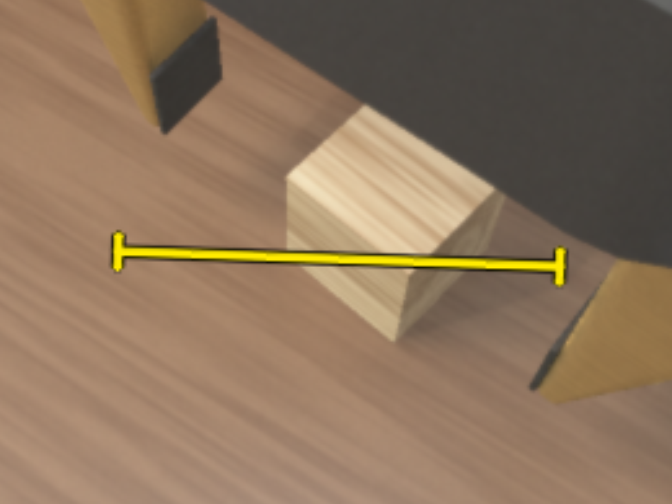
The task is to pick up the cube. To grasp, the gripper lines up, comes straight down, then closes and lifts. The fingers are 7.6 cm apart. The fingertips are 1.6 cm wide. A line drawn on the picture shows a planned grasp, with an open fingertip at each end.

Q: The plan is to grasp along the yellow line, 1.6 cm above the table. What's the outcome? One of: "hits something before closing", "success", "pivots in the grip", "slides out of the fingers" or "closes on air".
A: slides out of the fingers
